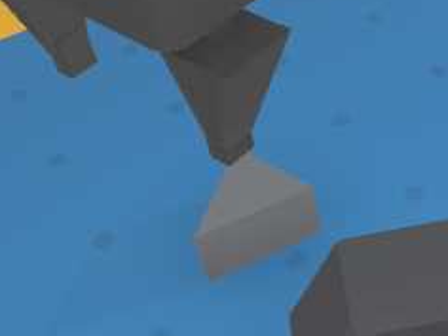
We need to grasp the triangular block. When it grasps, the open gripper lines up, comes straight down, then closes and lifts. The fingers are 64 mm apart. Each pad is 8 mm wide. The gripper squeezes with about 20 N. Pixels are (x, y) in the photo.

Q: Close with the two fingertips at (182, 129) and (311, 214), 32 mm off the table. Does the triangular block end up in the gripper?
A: No.
